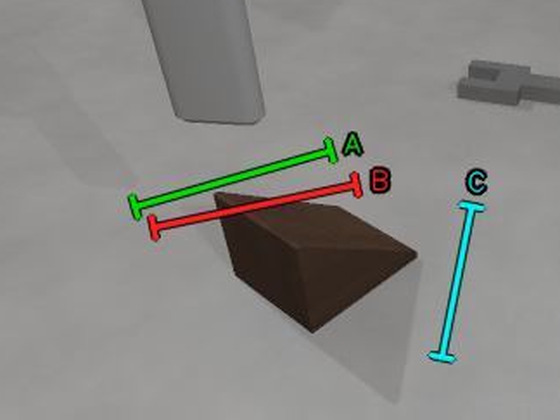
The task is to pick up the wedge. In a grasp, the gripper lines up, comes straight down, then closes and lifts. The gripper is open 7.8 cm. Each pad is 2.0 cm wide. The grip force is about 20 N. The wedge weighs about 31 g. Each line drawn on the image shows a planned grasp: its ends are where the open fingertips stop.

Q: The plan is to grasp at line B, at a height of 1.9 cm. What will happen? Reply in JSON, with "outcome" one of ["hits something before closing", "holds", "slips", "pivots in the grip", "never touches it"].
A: {"outcome": "slips"}
